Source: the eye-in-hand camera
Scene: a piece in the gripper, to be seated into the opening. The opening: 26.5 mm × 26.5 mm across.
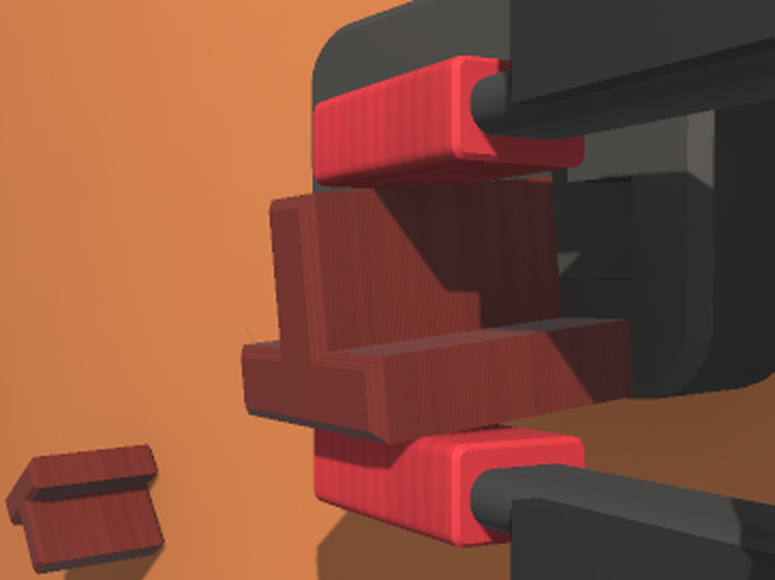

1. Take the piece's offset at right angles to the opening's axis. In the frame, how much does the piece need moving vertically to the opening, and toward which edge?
13 mm, toward the top edge
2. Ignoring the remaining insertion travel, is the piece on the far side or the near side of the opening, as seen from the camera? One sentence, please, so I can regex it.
It is on the near side.
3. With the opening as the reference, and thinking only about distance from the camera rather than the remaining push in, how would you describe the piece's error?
Closer to the camera than the target
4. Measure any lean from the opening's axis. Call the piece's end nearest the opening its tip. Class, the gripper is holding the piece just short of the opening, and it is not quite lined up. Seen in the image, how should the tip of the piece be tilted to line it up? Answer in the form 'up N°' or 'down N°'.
down 4°
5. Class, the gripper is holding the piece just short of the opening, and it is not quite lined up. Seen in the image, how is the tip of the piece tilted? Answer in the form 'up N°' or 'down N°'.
up 4°
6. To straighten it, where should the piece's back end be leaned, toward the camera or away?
It should be leaned toward the camera.
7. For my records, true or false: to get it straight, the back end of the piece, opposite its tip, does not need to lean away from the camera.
True
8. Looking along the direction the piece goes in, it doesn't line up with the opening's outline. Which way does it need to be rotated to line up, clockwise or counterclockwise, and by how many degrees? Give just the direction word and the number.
clockwise 2
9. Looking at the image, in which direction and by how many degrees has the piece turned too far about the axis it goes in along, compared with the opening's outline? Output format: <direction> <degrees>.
counterclockwise 2
